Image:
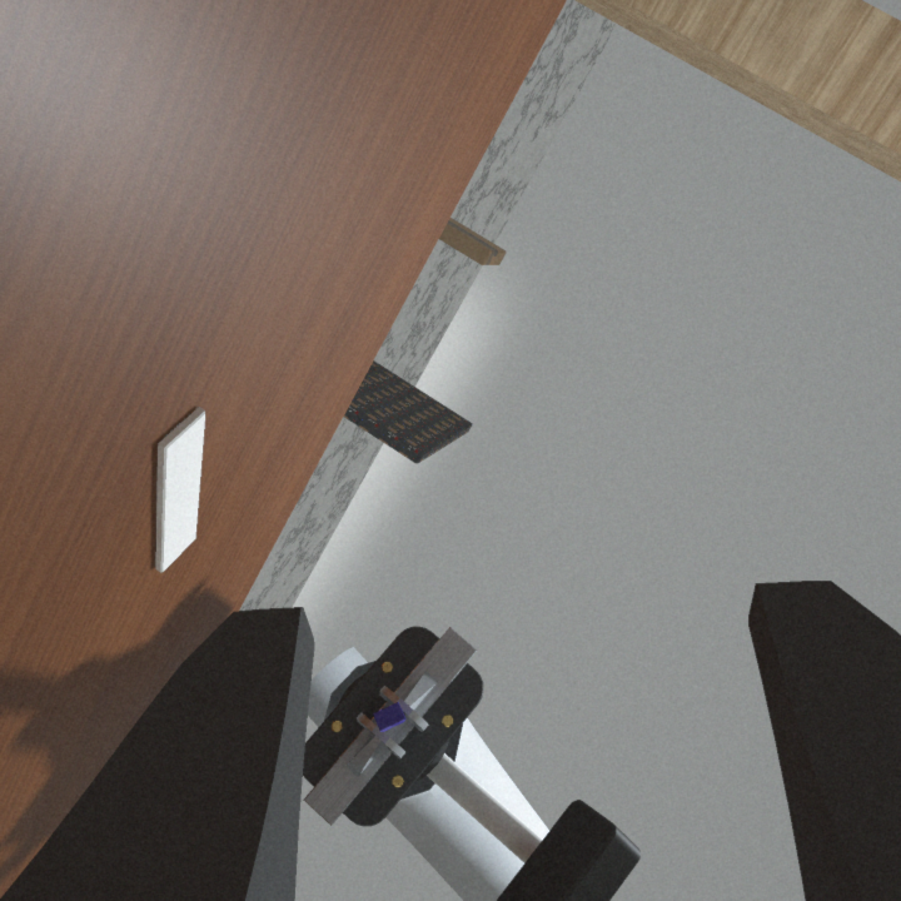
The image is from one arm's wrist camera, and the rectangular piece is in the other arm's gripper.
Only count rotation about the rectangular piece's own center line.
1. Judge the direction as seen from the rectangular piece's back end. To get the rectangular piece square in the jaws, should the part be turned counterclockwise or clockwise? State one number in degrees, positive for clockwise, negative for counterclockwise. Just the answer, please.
25
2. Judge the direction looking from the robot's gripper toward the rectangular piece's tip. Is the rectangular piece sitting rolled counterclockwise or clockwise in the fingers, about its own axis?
Counterclockwise
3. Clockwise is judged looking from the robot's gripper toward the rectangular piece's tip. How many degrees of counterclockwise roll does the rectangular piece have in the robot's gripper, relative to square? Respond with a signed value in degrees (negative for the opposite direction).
25
